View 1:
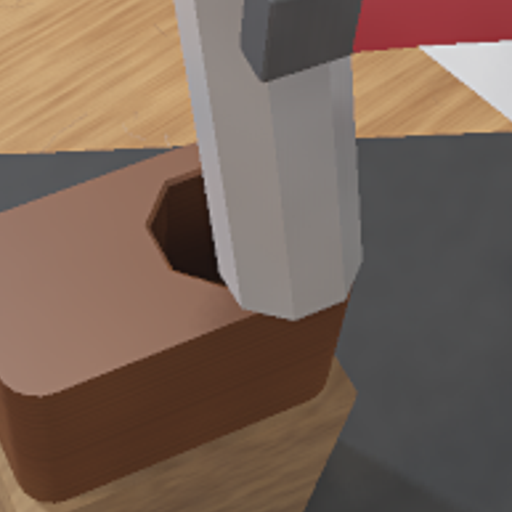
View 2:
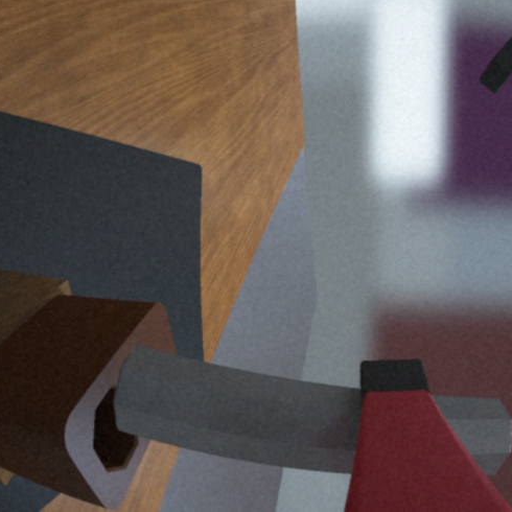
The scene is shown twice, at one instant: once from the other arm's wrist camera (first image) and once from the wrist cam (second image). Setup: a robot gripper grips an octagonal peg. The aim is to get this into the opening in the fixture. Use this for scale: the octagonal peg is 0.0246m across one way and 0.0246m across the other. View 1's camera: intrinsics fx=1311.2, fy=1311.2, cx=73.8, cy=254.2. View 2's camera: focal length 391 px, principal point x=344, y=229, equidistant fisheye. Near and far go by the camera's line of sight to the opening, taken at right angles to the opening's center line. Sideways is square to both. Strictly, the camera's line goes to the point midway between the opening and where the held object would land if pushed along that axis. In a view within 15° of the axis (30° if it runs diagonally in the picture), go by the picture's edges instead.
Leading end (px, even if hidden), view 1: x=290, y=270
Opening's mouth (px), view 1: x=221, y=223
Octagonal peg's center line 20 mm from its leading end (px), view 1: x=282, y=194
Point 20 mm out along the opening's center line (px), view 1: x=227, y=165
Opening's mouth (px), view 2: x=118, y=429
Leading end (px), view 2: x=129, y=387
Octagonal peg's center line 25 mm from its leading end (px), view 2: x=213, y=409
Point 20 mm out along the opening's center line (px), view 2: x=170, y=439
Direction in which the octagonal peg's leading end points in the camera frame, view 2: [-0.97, -0.20, -0.14]
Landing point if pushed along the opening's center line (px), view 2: x=91, y=380
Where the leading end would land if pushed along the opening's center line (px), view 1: x=283, y=307
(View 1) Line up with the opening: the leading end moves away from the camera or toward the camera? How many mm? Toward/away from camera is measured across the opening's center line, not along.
Away, 18.0 mm
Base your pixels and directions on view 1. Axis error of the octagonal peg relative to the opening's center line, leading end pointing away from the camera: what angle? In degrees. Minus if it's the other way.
-9
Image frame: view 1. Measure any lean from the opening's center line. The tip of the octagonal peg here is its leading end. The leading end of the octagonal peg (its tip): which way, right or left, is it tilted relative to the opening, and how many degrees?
Right, 11°
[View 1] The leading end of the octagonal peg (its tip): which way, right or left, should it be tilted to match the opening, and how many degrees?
Left, 11°
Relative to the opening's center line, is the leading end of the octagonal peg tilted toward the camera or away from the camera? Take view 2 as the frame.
Toward
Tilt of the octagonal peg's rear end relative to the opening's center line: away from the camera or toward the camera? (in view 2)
Away
